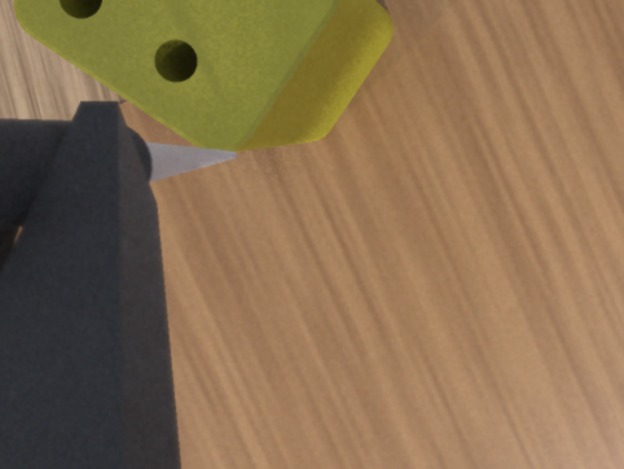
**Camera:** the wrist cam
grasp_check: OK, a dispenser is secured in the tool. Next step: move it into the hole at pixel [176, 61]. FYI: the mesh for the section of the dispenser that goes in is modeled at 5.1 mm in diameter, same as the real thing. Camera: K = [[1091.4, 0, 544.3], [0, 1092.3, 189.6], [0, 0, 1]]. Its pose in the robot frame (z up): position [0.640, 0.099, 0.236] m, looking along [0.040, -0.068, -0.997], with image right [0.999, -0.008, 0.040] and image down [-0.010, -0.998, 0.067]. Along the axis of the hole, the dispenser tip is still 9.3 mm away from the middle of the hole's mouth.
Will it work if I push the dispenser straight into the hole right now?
Not yet. Move the dispenser 10 mm left and 13 mm up in the image. Then push it straight in.
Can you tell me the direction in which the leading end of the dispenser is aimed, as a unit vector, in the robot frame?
[0.00, -0.02, -1.00]
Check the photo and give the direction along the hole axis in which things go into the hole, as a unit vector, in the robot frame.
[0.00, 0.00, -1.00]
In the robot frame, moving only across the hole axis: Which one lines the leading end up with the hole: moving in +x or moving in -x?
-x
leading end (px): (233, 155)
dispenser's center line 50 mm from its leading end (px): (97, 166)
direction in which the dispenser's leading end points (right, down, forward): [-0.04, -0.05, 1.00]
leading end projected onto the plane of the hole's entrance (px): (248, 152)
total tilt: 1°
